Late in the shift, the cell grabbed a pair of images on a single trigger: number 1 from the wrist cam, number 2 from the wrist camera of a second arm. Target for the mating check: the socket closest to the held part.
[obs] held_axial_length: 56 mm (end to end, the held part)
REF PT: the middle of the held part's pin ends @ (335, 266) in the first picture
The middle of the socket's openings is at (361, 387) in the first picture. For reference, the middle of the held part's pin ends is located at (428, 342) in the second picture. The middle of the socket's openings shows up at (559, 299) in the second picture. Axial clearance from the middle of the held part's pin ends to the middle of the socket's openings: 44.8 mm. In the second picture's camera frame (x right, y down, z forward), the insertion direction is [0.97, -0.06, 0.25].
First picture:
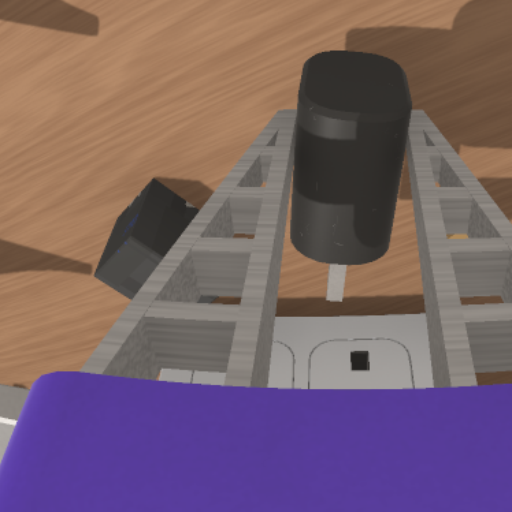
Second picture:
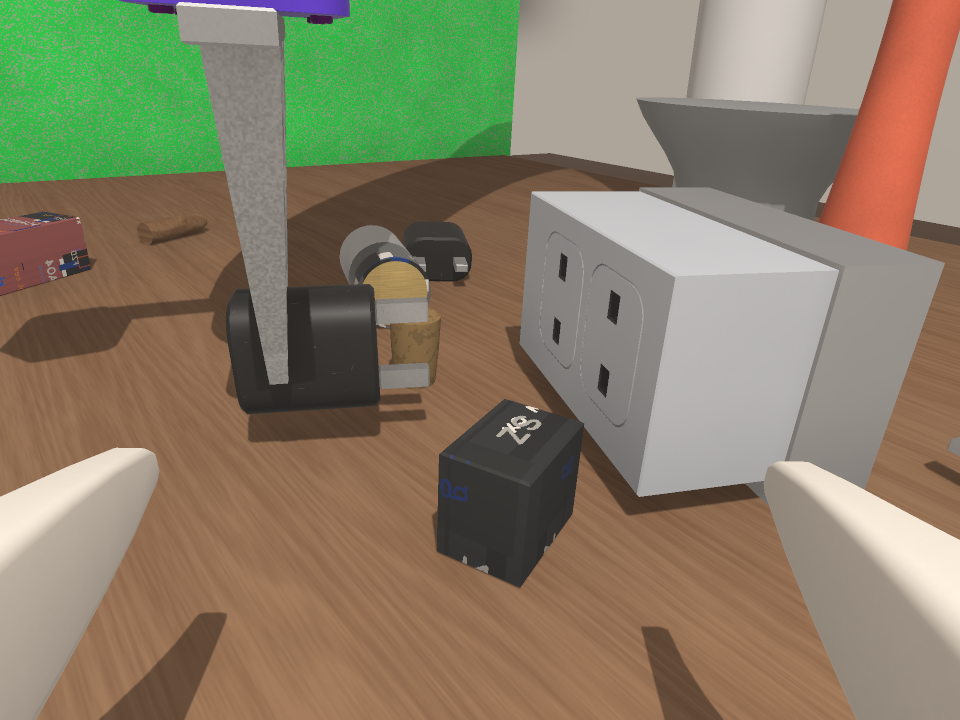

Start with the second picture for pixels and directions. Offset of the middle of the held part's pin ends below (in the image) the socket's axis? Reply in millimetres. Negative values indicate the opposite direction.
11.4

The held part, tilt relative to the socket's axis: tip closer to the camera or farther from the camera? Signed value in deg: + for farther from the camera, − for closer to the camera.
-5.9

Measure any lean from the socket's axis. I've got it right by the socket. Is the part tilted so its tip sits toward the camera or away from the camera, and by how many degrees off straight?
Tip toward the camera, 5.9°

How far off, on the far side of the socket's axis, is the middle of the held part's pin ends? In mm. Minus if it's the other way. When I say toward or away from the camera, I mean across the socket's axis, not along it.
-3.2

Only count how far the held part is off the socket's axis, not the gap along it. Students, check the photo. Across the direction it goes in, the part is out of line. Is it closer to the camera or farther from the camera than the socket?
Closer

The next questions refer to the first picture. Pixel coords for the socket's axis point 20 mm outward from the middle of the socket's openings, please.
(362, 348)

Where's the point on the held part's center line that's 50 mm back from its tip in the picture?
(353, 101)

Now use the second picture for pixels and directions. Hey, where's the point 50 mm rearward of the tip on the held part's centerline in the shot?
(259, 351)

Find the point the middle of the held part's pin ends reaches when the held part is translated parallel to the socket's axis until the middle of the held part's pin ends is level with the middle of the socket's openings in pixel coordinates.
(564, 334)

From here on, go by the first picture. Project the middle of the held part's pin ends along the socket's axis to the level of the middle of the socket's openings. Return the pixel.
(337, 365)

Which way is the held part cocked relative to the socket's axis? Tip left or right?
Left

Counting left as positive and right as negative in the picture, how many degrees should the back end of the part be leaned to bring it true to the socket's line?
5.5°
